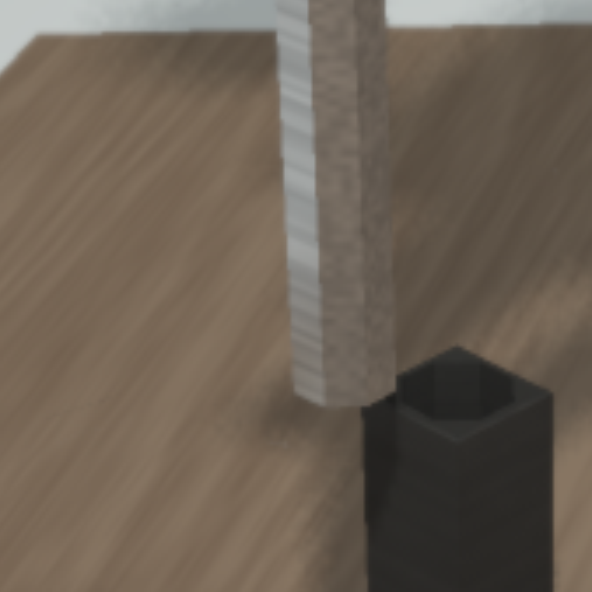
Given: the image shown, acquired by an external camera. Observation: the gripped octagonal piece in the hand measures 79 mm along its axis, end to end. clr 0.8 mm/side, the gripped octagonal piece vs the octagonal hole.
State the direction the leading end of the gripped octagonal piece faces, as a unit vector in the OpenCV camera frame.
[-0.02, 0.74, 0.67]
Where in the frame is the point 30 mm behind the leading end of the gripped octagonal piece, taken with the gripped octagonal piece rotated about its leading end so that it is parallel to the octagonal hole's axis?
[334, 120]
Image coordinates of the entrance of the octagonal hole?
[457, 390]
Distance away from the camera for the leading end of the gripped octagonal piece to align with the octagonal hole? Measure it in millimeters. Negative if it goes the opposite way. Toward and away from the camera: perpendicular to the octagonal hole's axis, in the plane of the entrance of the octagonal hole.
11
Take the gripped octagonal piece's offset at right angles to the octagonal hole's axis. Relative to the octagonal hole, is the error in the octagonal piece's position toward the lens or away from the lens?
Toward the lens
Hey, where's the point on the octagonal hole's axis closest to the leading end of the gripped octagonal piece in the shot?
[456, 330]
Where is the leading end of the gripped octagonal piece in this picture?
[344, 381]
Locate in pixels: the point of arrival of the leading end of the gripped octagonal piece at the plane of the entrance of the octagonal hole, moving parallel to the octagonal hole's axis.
[346, 441]
